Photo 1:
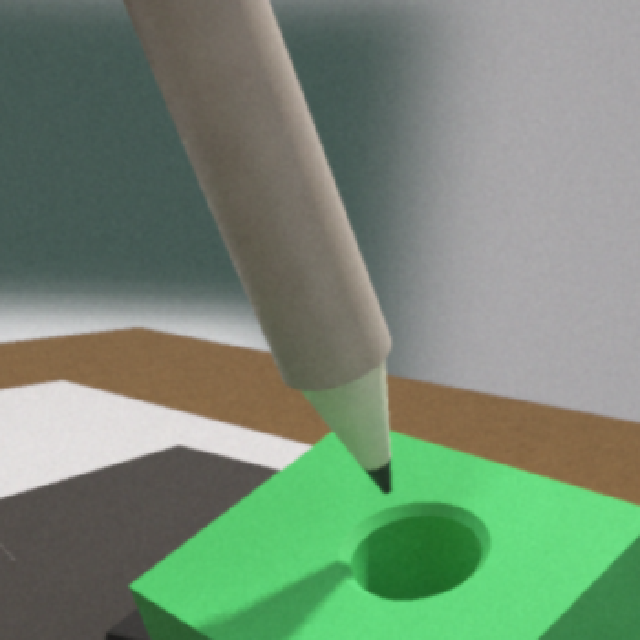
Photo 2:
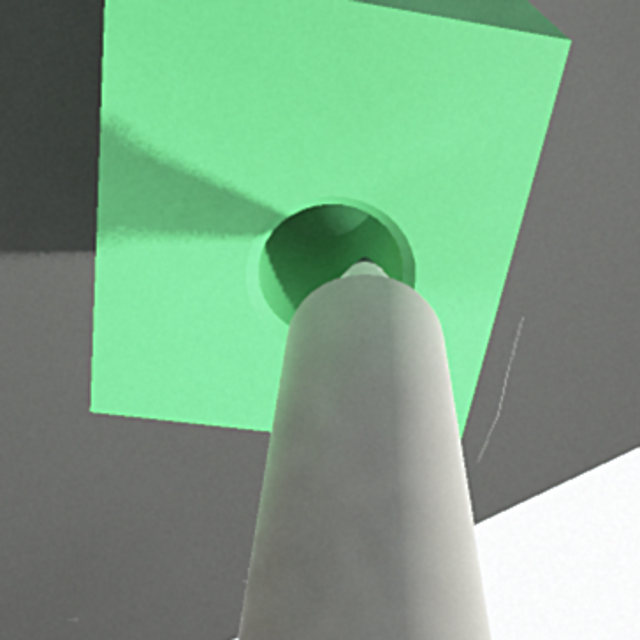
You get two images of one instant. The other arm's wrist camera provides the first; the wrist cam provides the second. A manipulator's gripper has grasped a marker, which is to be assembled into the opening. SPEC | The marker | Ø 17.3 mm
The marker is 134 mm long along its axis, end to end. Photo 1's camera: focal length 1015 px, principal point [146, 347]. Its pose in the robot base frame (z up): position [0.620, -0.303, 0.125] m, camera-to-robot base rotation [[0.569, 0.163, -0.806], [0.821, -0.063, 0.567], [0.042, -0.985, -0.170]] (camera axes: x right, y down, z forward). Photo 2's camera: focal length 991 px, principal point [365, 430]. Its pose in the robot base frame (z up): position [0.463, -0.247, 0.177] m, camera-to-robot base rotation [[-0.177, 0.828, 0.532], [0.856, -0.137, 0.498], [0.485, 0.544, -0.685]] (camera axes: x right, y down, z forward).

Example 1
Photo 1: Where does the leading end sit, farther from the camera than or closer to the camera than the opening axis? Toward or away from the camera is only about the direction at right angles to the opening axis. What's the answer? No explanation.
farther
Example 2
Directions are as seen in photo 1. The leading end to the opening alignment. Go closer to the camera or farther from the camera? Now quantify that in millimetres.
closer, 6.6 mm
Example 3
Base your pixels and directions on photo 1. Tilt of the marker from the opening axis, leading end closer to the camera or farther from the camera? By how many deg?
farther, 1°
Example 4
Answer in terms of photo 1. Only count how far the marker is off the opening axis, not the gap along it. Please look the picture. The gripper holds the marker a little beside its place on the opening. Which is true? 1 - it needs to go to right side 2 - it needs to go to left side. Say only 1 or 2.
1
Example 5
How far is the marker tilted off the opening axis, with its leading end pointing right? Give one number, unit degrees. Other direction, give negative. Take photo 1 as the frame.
+5
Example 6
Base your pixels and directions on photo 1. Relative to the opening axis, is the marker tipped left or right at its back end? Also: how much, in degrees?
left, 5°
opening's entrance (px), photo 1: [412, 548]
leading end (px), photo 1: [387, 490]
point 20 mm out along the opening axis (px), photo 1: [384, 443]
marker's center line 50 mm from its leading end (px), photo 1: [280, 218]
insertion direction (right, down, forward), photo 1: [0.32, 0.86, 0.40]
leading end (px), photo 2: [365, 263]
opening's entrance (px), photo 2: [331, 278]
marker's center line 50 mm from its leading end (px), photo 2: [365, 466]
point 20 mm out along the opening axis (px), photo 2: [338, 346]
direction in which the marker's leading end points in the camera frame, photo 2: [0.00, -0.51, 0.86]
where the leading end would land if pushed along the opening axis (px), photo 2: [361, 242]
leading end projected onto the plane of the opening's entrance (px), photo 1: [396, 525]
